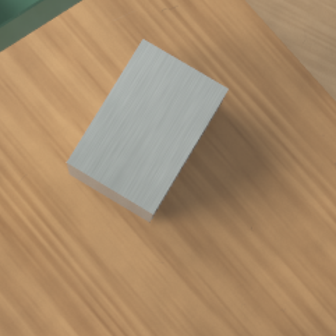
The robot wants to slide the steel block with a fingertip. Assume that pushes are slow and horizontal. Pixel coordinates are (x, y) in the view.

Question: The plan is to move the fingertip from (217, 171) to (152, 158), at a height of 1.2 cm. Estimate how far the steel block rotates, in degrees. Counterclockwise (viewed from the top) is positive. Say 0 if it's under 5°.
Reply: -21
